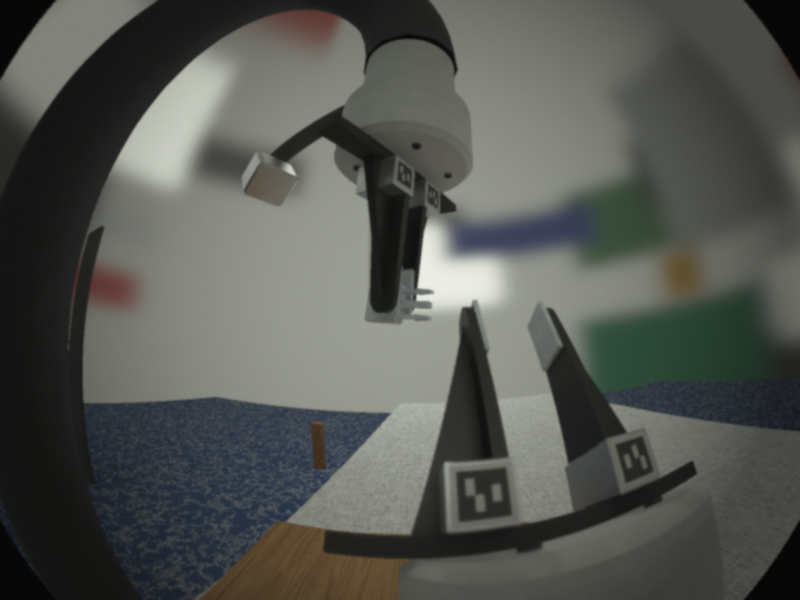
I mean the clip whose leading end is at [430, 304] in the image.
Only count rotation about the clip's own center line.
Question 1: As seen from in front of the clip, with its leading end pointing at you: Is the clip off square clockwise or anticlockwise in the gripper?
clockwise
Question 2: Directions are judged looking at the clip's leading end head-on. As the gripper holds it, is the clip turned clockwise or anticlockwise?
clockwise
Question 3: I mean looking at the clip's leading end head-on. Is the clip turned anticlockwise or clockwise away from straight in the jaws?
clockwise
